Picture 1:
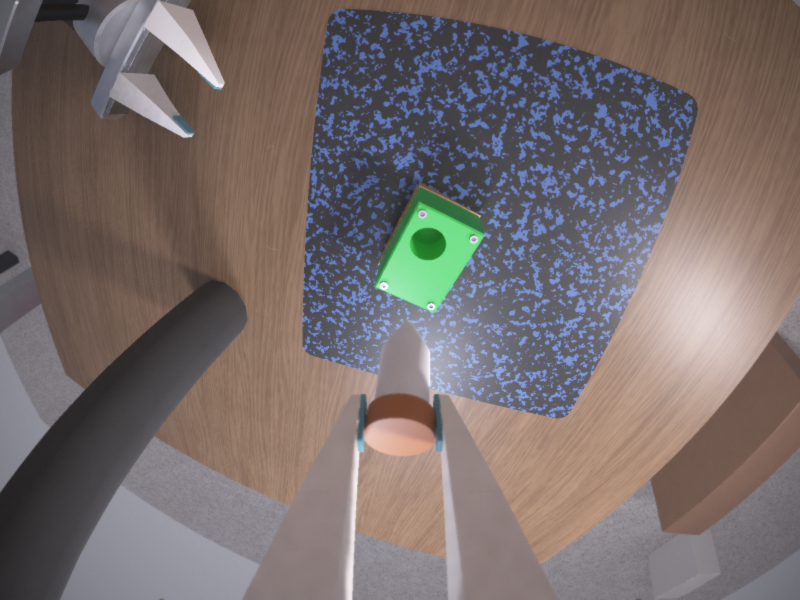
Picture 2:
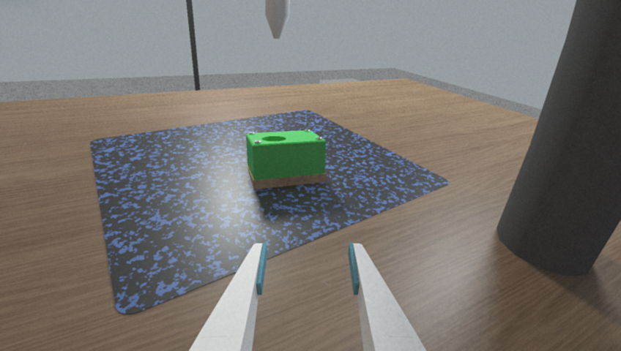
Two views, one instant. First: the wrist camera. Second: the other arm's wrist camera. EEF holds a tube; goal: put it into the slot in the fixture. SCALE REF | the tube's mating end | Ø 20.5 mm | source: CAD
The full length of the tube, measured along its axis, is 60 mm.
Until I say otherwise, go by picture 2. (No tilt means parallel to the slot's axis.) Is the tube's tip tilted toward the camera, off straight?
Yes.
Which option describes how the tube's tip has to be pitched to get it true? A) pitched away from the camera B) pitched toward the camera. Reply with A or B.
A
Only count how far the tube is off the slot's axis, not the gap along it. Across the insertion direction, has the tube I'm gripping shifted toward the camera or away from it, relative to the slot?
It has shifted toward the camera.
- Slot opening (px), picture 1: [428, 244]
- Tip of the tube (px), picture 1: [407, 325]
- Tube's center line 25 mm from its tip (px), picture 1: [404, 365]
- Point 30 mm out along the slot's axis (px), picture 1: [427, 266]
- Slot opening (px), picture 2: [273, 138]
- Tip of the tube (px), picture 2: [276, 38]
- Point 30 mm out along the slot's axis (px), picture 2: [273, 107]
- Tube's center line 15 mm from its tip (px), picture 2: [277, 19]
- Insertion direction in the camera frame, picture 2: [-0.02, 0.95, 0.31]
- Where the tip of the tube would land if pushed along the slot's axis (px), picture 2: [278, 140]
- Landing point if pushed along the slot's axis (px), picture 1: [414, 241]
